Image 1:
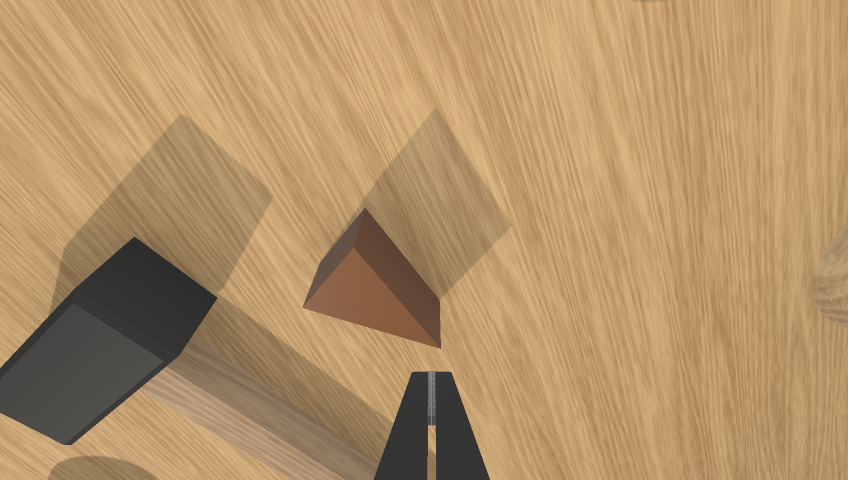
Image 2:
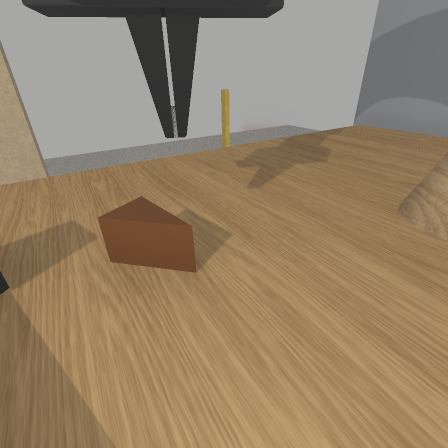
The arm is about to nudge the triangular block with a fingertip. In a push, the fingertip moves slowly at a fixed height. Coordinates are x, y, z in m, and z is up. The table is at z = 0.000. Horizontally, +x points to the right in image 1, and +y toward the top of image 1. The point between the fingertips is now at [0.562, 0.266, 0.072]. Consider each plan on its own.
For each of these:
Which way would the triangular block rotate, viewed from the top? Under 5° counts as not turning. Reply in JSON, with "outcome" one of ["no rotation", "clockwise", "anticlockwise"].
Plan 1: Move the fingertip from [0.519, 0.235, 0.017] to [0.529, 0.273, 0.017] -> {"outcome": "clockwise"}
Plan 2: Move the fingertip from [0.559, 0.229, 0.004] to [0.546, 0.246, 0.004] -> {"outcome": "anticlockwise"}
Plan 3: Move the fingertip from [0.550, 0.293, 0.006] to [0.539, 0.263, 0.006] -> {"outcome": "anticlockwise"}
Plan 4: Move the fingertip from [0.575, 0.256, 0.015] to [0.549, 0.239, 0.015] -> {"outcome": "clockwise"}
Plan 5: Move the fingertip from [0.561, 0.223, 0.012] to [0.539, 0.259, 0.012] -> {"outcome": "anticlockwise"}
